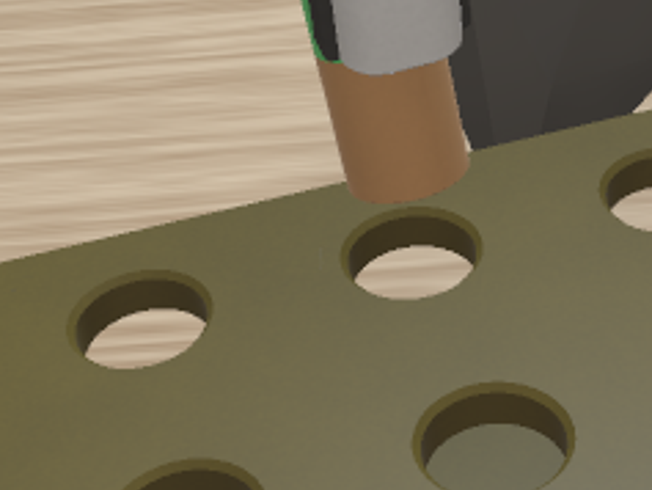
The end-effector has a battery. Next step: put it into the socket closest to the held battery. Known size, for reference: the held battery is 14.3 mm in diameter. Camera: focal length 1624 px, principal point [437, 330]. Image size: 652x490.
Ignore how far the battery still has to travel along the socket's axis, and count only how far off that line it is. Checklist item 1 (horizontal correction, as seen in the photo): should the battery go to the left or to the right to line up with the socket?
Left

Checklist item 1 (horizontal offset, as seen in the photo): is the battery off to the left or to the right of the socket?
Right

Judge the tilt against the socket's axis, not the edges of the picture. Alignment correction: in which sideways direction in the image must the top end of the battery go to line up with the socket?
Right

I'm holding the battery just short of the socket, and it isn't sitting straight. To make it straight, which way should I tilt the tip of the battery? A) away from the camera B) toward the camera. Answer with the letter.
A

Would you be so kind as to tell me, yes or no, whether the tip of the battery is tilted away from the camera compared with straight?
No

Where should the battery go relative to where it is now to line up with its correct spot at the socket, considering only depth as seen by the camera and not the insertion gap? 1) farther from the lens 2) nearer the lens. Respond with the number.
1
